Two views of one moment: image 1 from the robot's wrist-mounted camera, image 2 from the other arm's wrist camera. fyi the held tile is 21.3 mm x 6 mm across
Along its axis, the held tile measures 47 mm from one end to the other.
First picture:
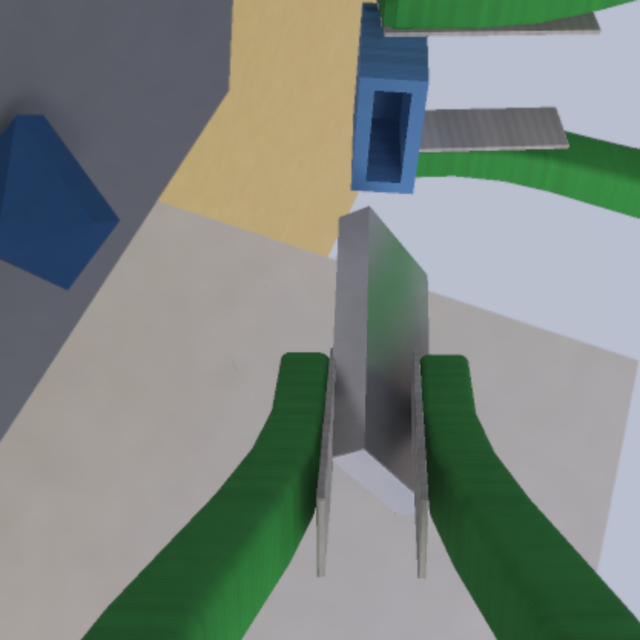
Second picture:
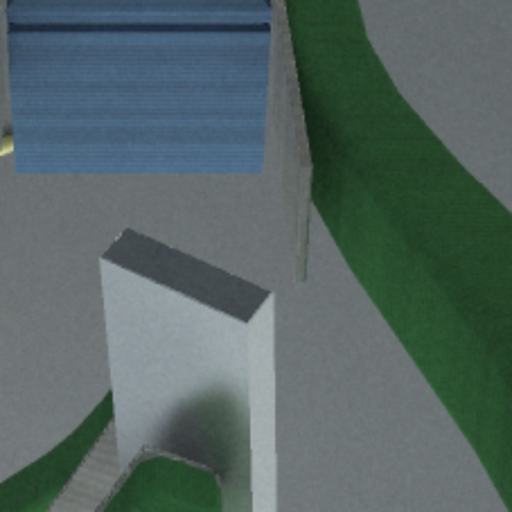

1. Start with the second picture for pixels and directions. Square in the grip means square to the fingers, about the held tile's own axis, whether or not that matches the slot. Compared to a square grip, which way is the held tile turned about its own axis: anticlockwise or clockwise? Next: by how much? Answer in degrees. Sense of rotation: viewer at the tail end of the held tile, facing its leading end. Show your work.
Across its leading end, its midline runs from [113, 240] to [260, 307]
Square in the fingers, that would run from [97, 272] to [272, 274]
So it's rolled about 30° anticlockwise
Final answer: anticlockwise, 30°
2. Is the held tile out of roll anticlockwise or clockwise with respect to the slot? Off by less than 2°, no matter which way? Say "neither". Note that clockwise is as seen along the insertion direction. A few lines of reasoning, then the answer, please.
Across its leading end, its midline runs from [113, 240] to [260, 307]
Matched to the slot, that would run from [97, 276] to [272, 270]
So it's rolled about 34° anticlockwise
Final answer: anticlockwise
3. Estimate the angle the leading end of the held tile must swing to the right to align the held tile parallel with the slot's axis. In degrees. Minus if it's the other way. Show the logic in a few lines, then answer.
Leading end at [184, 273]
30 mm back along its center line: [193, 434]
If it were straight, that would be at [181, 434]
The difference has a component of 12.6 px to the right
At about 7.59 px/mm, that's 12.6 / 7.59 = 1.7 mm
Its tail end leans asin(1.7 / 30) = 3° that way, so its leading end points to the left
Final answer: +3
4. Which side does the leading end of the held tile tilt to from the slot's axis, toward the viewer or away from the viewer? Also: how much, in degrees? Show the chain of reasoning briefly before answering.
Leading end at [184, 273]
30 mm back along its center line: [193, 434]
If it were straight, that would be at [181, 434]
The difference has a component of 0.2 px away from the viewer
At about 6.26 px/mm, that's 0.2 / 6.26 = 0.0 mm
Its tail end leans asin(0.0 / 30) = 0° that way
Final answer: 0°
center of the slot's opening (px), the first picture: [388, 138]
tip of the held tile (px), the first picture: [384, 246]
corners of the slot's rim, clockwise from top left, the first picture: [374, 90], [412, 93], [400, 183], [365, 181]
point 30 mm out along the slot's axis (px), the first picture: [387, 257]
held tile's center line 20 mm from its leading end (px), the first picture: [383, 338]
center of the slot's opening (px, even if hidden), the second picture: [139, 136]
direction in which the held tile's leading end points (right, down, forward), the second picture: [-0.06, -0.83, -0.55]
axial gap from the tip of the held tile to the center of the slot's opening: 22.1 mm
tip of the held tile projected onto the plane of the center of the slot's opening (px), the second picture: [187, 136]
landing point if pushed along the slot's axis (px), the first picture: [385, 161]
